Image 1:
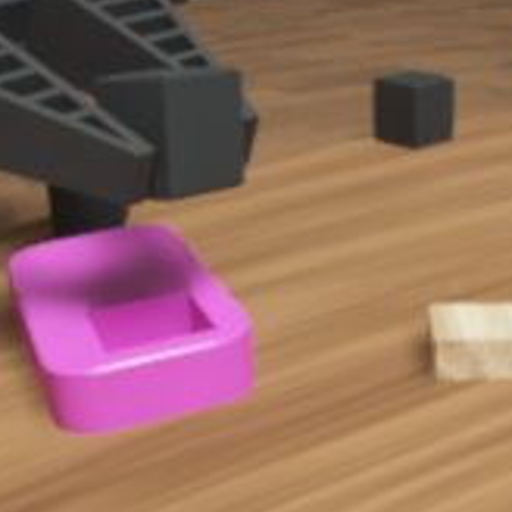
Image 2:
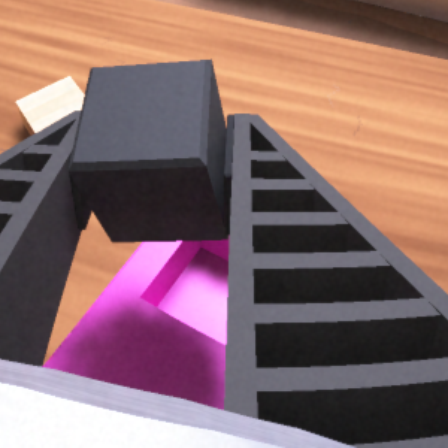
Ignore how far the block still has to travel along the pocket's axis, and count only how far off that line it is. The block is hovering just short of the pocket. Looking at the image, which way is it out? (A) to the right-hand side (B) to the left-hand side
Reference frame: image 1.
A

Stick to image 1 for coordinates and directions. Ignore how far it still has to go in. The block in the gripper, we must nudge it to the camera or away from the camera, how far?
To the camera, 1.5 mm.

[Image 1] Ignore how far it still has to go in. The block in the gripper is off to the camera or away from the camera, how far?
Away from the camera, 1.5 mm.

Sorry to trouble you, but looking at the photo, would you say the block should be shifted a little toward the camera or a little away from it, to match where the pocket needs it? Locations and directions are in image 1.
toward

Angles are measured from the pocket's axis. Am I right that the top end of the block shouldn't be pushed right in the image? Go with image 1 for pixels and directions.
Yes

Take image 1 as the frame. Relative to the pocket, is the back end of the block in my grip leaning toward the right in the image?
Yes

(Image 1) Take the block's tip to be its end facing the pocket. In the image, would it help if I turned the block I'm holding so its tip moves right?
Yes

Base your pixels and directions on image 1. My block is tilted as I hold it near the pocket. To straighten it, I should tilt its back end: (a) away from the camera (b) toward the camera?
b

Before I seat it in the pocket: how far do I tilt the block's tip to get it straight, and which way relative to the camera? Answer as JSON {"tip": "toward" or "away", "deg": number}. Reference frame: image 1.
{"tip": "away", "deg": 7.9}

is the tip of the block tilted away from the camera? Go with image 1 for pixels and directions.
no
